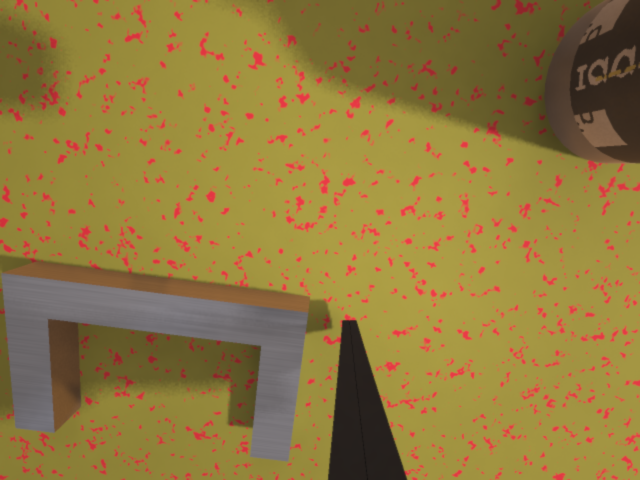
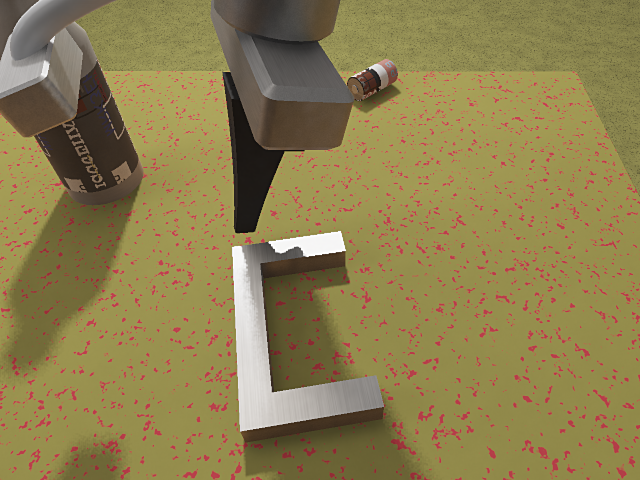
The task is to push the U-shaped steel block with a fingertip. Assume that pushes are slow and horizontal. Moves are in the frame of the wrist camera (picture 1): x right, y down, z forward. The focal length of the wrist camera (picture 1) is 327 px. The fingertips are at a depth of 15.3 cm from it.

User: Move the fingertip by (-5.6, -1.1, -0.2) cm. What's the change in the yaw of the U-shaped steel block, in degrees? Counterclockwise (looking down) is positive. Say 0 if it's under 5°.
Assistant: 10
